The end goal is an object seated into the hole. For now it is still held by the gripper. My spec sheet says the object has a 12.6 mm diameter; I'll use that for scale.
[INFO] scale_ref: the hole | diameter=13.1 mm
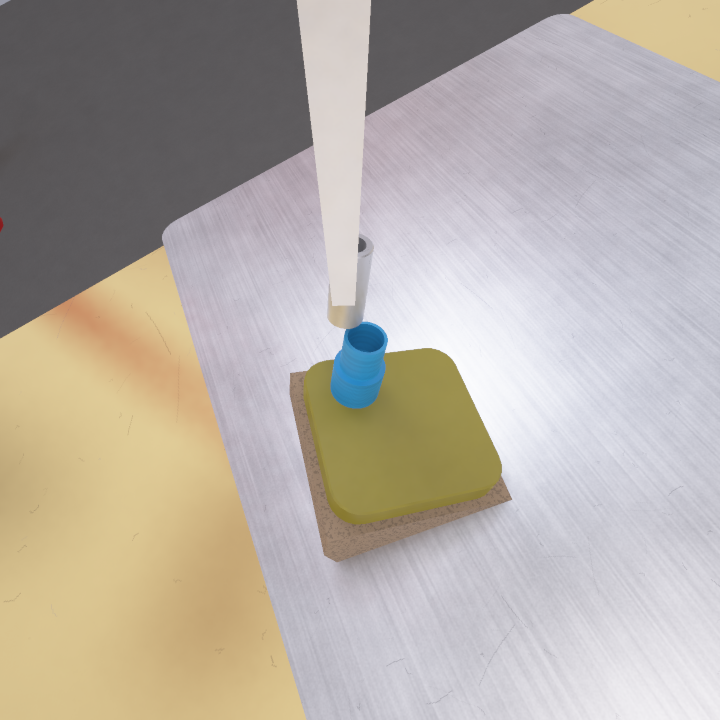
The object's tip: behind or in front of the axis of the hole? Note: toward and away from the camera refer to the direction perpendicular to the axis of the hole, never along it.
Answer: behind

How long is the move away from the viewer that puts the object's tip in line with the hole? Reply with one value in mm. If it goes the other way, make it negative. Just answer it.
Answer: -2.2

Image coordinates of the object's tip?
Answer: (345, 315)

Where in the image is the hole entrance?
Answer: (366, 337)

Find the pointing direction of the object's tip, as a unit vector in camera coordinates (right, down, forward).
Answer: [-0.10, 0.64, 0.76]

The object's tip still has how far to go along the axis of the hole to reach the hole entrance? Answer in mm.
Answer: 6.6 mm

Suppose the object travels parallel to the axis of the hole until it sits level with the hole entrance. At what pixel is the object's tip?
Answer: (343, 328)

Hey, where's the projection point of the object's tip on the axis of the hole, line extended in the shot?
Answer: (369, 325)
